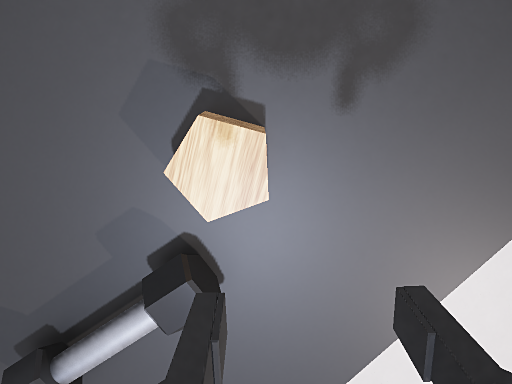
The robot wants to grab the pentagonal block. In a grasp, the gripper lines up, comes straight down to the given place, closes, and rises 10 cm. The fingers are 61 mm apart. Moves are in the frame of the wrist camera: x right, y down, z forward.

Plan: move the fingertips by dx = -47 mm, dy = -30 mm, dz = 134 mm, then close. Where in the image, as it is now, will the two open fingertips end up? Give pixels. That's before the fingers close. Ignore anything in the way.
(175, 211) and (261, 208)

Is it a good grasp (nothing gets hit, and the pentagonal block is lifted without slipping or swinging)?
No.

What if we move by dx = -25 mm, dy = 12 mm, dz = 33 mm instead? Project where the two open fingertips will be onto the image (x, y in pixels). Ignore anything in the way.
(175, 317) and (311, 313)

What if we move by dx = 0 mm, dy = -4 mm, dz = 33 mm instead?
(232, 281) and (367, 277)

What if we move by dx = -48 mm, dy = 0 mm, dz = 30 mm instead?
(121, 292) and (260, 287)
